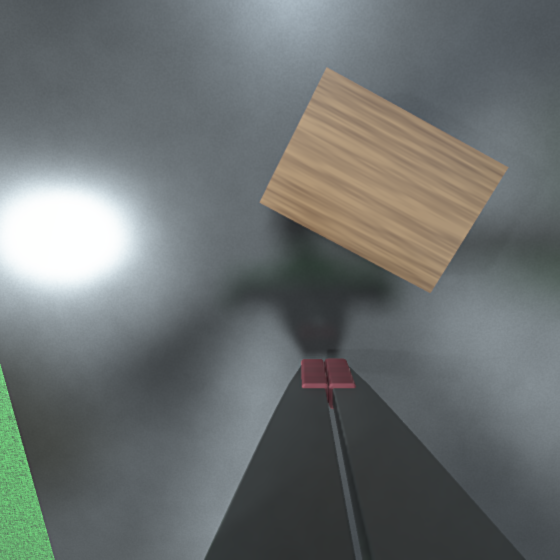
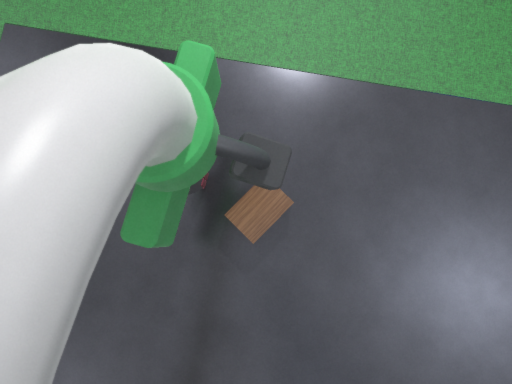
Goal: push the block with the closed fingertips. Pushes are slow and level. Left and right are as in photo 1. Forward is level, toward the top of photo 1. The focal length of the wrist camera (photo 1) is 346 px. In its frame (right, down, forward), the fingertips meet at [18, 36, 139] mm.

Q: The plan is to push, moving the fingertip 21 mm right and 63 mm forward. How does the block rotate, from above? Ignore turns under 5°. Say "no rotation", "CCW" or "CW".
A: CCW

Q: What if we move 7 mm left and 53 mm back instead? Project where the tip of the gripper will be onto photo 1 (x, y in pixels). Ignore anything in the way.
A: [305, 486]

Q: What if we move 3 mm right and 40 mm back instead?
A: [330, 458]

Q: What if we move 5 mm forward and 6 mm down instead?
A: [323, 352]
